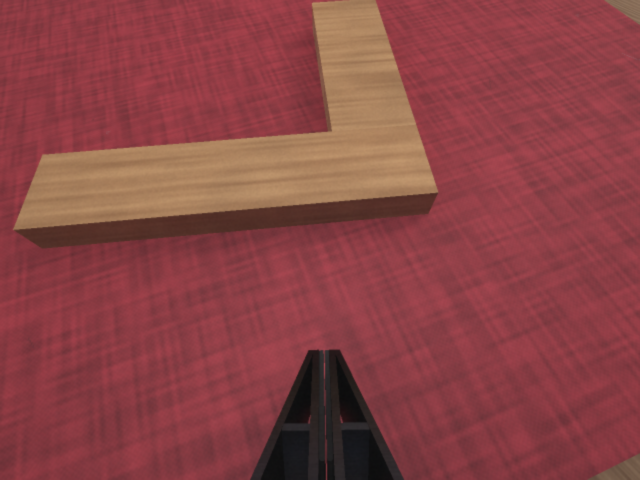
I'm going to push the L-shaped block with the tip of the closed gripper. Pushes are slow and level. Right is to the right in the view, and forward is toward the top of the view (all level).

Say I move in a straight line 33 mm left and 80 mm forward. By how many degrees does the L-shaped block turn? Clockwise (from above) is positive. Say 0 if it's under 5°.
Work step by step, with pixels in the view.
The push goes from (324, 372) to (231, 138).
In the view, it goes mostly up.
The center of mass is at (289, 132).
The push's line passes left of the center of mass.
Pushing up, left of the center of mass, turns it clockwise.
Answer: 19

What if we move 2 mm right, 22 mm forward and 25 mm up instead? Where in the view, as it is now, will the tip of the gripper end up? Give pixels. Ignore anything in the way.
(332, 247)

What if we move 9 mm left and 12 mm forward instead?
(290, 324)

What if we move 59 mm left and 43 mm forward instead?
(134, 227)
